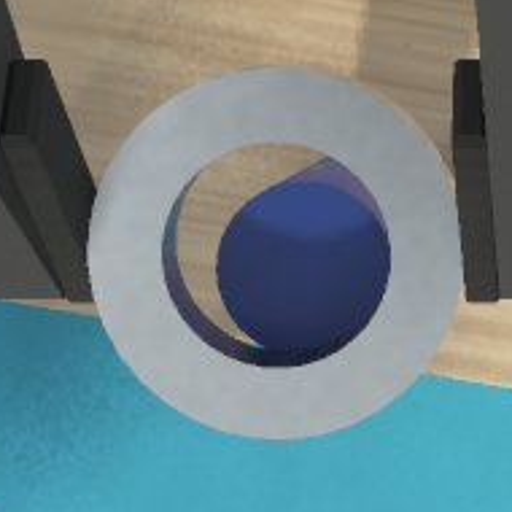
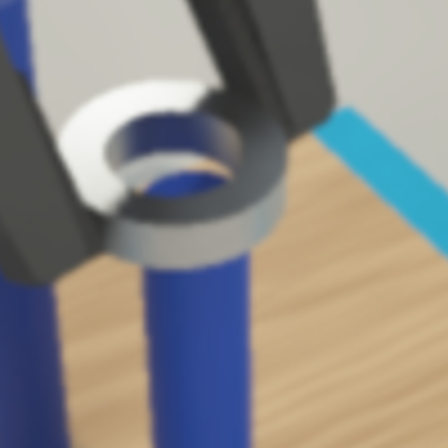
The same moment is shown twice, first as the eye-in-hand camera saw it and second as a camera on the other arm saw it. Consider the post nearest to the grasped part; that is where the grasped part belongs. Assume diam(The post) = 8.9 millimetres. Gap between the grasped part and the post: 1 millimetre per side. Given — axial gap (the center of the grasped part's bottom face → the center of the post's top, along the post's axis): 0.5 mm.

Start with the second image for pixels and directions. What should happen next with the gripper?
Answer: Swing the grasped part's back end 2 deg left, pivoting on its leading end. Shift the grasped part 1.5 mm right. Then guide it straight on.
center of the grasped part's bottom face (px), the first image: [285, 243]
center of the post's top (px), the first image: [304, 270]
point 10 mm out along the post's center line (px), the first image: [279, 294]
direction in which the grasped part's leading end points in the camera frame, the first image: [-0.03, -0.14, 0.99]
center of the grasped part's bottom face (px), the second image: [172, 196]
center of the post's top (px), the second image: [193, 204]
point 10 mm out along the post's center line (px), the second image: [189, 101]
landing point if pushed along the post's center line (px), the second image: [173, 201]
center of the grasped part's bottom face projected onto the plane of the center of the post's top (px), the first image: [287, 242]
